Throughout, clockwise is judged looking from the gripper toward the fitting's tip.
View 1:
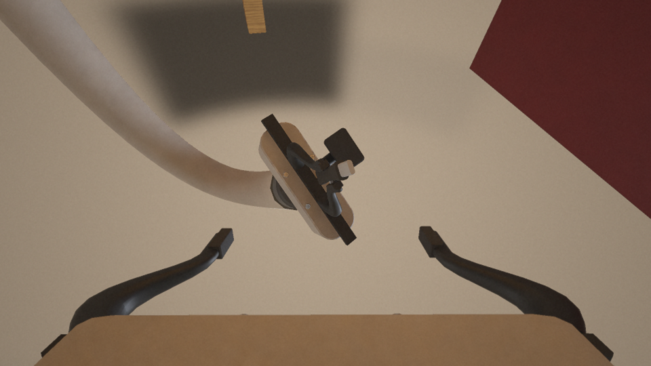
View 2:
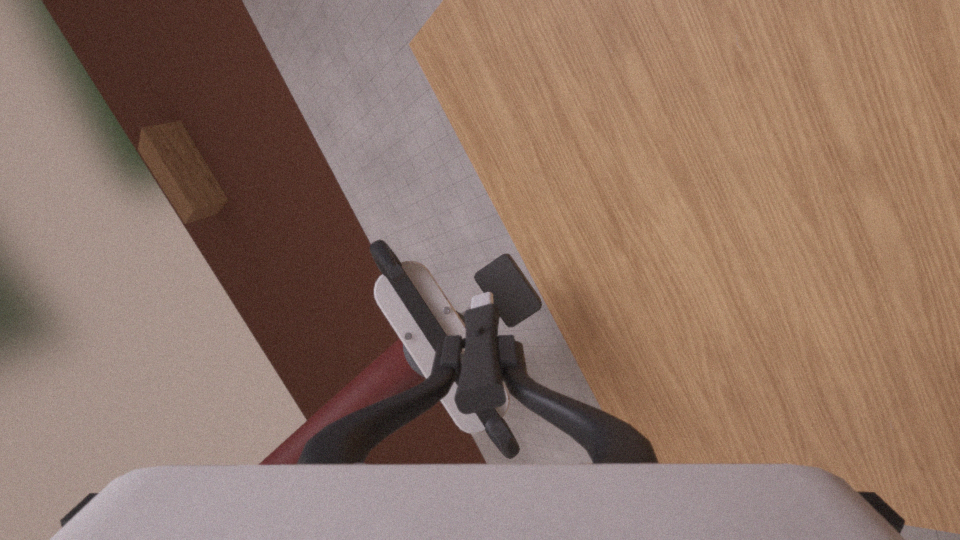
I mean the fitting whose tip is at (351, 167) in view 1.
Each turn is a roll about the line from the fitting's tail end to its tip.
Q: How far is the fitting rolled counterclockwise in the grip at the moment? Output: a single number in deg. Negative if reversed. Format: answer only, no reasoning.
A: 16

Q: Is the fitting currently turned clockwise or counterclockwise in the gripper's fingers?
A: counterclockwise

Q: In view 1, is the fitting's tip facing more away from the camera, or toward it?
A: toward
